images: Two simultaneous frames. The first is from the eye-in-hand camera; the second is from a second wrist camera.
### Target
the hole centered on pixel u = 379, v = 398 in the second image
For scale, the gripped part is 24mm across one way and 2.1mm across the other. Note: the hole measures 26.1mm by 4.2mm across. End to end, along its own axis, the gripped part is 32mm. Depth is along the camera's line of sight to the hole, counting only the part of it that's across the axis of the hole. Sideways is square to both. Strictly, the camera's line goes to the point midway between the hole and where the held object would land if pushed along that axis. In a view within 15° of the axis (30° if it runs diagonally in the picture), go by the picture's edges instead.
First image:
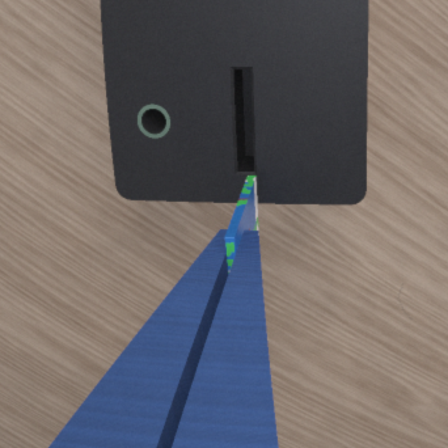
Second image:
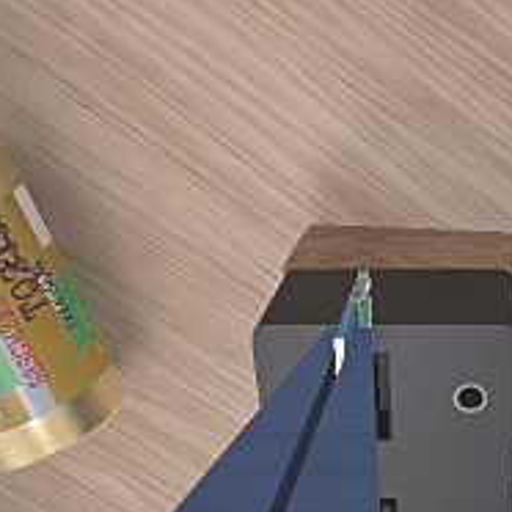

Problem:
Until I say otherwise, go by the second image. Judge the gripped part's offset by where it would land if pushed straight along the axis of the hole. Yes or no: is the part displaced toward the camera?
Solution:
Yes
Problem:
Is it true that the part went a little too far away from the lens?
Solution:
No
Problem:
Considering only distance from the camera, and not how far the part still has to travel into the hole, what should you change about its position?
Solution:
Move it farther from the camera
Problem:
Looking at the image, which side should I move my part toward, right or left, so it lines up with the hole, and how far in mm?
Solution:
Right, 8 mm
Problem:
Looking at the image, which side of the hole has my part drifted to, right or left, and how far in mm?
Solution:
Left, 8 mm
